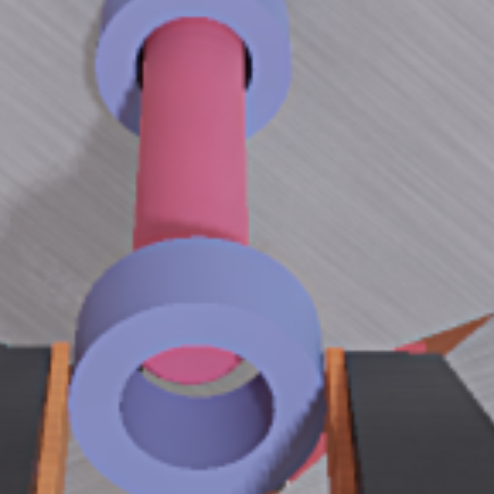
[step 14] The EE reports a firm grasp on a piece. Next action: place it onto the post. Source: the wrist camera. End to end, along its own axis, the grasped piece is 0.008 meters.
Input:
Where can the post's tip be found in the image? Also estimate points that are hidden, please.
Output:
[189, 341]
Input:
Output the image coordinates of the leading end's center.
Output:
[198, 337]
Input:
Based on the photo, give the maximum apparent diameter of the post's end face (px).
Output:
103 px
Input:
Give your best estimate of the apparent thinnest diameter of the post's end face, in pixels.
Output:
83 px
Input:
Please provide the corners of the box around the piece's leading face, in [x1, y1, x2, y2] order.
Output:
[76, 235, 320, 434]
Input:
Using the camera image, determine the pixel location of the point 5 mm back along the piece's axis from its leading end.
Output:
[197, 379]
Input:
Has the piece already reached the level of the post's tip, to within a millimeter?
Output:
Yes
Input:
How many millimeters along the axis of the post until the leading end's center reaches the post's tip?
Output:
0.2 mm
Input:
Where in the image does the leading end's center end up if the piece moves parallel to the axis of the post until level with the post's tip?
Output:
[198, 336]
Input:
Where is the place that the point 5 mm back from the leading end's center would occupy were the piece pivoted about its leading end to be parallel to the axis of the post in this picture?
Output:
[197, 379]
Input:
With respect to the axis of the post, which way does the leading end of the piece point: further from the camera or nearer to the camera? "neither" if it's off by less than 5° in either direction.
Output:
neither
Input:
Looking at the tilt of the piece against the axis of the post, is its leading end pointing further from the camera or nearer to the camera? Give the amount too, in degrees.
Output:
0°
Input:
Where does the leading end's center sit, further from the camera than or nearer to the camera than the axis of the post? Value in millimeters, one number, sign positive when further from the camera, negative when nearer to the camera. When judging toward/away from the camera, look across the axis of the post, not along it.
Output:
-0.5
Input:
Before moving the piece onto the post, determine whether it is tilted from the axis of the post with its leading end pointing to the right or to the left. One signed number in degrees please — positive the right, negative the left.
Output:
0
